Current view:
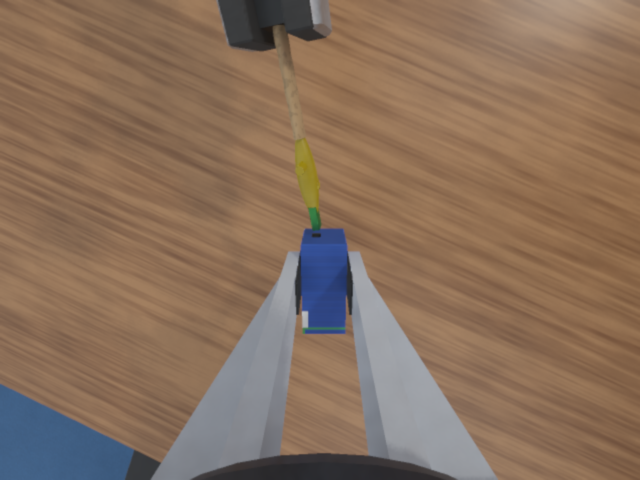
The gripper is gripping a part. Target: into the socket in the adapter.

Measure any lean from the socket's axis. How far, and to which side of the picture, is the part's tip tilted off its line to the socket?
9° to the right

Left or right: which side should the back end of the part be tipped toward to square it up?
Right

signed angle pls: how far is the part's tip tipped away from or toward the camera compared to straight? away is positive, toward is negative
+9°

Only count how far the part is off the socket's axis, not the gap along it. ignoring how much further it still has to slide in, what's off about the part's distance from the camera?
it's too close
